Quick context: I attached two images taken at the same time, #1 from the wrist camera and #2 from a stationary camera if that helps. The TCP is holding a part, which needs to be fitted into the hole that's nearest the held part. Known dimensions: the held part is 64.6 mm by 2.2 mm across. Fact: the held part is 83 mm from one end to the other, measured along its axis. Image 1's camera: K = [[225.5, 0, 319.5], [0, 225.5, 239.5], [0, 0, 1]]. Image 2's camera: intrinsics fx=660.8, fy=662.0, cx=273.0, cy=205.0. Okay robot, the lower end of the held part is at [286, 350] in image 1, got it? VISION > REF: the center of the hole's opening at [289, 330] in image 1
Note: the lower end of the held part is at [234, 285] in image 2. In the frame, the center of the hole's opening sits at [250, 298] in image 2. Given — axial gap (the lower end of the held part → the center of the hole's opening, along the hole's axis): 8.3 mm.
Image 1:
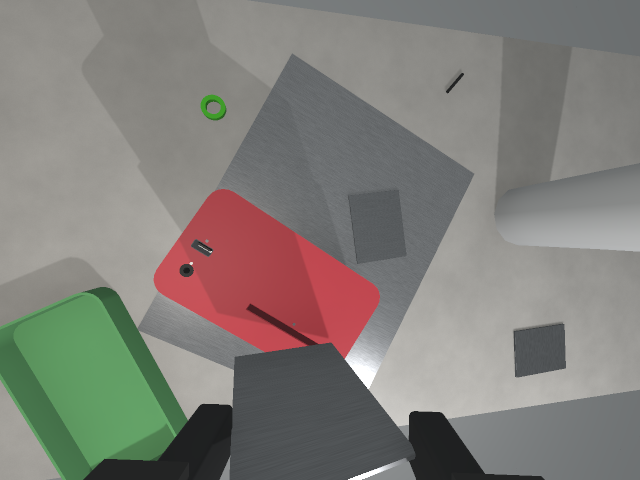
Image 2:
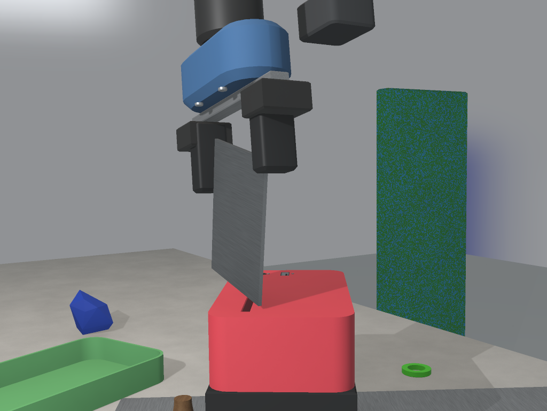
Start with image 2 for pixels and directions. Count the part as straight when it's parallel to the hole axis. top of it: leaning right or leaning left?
right
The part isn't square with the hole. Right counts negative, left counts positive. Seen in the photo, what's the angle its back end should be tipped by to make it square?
3.0°
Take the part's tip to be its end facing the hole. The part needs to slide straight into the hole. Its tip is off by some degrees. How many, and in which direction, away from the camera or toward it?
10.4 degrees, away from the camera.
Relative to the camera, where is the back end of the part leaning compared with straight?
Toward the camera
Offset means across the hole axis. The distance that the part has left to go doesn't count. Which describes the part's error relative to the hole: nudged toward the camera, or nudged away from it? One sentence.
It's nudged toward the camera.
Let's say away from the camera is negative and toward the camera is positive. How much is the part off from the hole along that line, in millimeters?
+2.3 mm
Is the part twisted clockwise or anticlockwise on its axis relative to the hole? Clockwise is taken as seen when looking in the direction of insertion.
anticlockwise
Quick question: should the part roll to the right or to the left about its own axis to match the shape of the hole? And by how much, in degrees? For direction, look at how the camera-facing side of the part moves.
left, 32.2°
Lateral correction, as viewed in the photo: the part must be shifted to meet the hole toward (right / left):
Right
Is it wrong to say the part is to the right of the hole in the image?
Yes
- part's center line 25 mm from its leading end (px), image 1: [295, 373]
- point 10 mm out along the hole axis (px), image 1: [289, 337]
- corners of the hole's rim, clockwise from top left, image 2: [252, 287], [258, 287], [249, 311], [241, 311]
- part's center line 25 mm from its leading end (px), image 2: [236, 246]
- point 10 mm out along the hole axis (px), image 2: [250, 281]
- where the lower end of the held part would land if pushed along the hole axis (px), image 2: [235, 299]
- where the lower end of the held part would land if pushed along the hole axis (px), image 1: [286, 344]
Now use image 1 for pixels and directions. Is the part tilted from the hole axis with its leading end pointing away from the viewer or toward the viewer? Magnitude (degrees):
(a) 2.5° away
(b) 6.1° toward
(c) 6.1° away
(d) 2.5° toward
d
